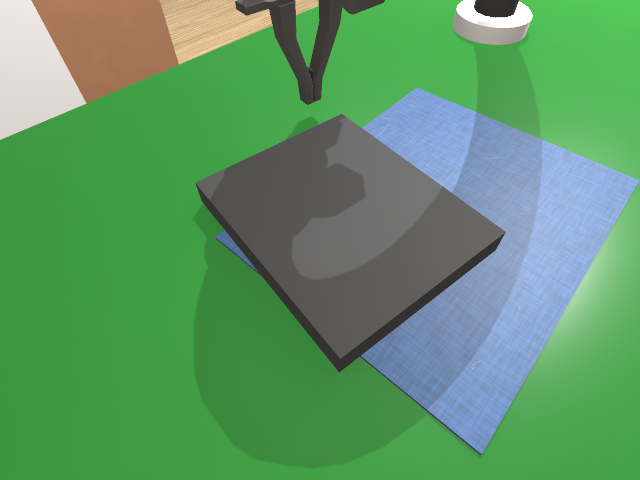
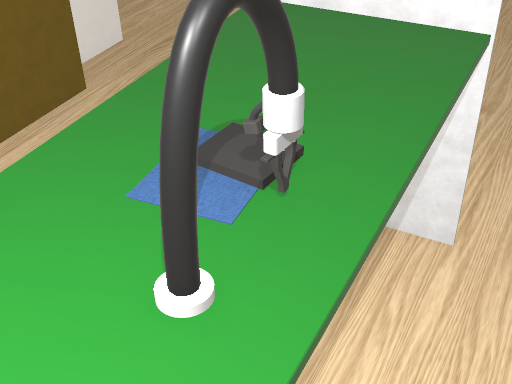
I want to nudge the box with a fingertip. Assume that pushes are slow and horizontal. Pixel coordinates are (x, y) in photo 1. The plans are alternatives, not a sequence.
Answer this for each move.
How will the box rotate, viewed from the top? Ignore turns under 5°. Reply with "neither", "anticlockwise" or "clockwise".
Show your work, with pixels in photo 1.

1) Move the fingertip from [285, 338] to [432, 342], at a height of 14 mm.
Center of mass: [340, 215]
Looking along the push, its line passes 99 mm right of the center of mass.
Pushing on the right turns it counterclockwise.
Answer: anticlockwise

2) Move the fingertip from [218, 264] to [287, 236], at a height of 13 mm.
Center of mass: [340, 215]
Looking along the push, its line passes 2 mm right of the center of mass.
That leaves almost no lever to turn it.
Answer: neither
